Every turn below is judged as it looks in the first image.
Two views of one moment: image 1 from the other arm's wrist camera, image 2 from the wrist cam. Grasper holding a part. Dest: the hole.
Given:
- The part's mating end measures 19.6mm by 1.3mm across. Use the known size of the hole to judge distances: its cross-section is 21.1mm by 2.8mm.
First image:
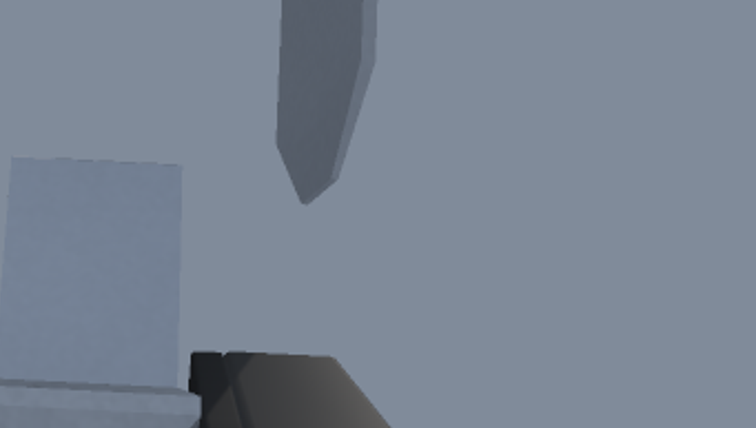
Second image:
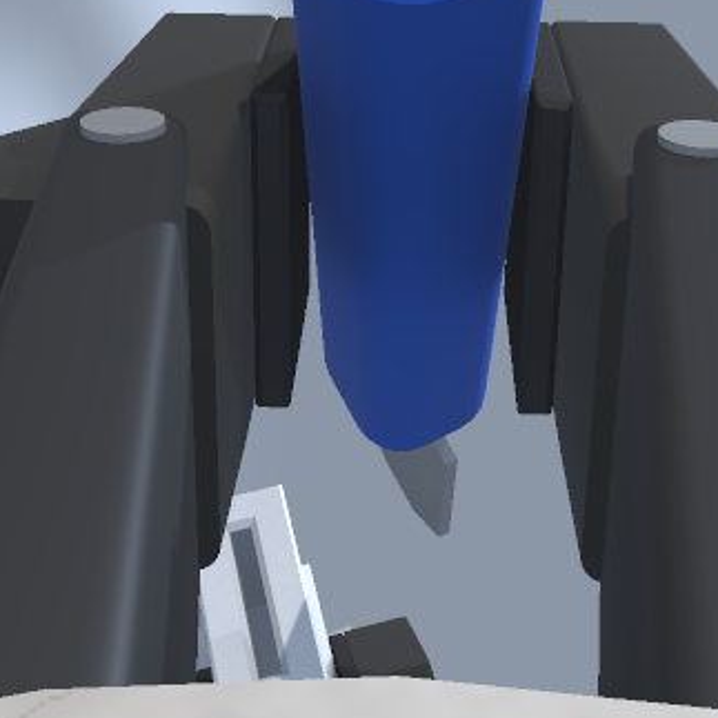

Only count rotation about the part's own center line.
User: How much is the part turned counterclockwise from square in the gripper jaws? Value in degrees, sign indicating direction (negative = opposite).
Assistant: -29
